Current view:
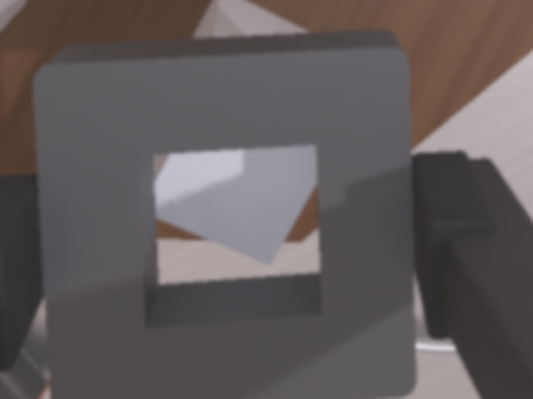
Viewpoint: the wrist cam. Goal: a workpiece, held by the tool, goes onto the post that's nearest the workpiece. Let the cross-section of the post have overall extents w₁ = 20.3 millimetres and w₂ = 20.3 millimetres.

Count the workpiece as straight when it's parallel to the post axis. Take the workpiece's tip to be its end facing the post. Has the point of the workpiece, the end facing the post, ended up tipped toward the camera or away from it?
Away from it
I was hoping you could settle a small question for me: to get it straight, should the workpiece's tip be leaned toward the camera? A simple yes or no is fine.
Yes
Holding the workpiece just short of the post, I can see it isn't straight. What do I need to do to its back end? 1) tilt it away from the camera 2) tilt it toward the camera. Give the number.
1
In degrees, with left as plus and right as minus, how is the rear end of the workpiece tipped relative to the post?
+4.0°
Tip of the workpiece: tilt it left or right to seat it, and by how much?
Left by 4.0°
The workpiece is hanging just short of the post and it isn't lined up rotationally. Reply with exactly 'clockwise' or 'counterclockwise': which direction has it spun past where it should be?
counterclockwise
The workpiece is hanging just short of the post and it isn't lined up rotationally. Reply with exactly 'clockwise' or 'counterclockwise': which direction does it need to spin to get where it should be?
clockwise
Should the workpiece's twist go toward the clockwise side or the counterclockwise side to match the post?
clockwise
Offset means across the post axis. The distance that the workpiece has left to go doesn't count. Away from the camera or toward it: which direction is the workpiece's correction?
Toward the camera.
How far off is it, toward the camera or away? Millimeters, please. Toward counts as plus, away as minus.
-0.9 mm
